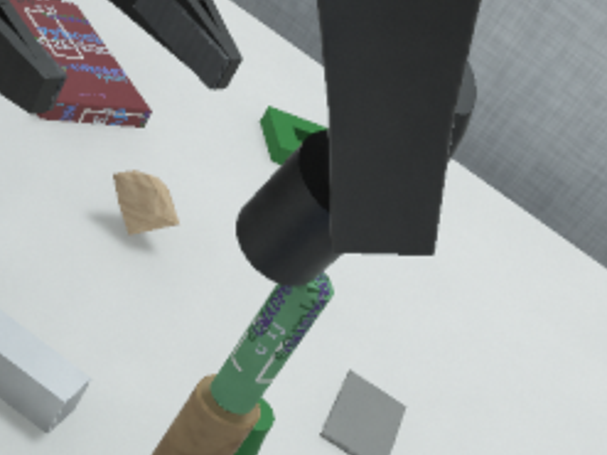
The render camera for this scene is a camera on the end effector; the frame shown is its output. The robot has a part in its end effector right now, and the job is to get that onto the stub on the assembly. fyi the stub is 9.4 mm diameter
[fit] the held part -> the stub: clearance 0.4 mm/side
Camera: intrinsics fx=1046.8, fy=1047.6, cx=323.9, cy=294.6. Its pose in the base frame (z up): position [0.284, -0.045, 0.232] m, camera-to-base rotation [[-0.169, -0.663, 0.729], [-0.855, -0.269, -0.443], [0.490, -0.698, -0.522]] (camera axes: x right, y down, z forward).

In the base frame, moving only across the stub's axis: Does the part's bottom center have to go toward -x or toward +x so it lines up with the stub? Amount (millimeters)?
0.9 mm -x
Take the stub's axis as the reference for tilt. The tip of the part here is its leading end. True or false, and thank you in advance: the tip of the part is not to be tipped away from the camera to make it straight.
True
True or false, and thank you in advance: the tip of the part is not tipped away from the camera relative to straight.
False
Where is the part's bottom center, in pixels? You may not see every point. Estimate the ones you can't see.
(280, 241)
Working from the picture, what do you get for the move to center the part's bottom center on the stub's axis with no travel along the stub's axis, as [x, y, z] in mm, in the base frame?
[-0.9, -8.7, 0.0]
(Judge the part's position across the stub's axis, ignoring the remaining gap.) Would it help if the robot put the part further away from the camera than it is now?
Yes
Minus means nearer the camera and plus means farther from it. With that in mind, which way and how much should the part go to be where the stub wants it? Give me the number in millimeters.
+3.3 mm
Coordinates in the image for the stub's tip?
(313, 276)
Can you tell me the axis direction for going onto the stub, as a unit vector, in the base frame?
[0.00, 0.00, -1.00]
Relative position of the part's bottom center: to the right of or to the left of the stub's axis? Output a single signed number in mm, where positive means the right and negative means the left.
-8.1
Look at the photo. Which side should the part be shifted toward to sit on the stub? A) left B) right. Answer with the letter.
B
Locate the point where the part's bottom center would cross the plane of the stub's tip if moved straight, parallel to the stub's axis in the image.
(269, 258)
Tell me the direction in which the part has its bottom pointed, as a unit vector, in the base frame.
[0.33, 0.00, -0.94]
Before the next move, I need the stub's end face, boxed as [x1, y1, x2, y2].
[296, 262, 331, 291]
